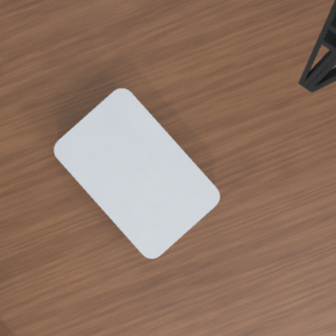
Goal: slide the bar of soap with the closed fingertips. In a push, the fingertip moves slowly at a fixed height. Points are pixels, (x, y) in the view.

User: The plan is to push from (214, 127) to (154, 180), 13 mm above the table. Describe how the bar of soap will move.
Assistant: It slides, and turns clockwise by about 15° (seen from above).
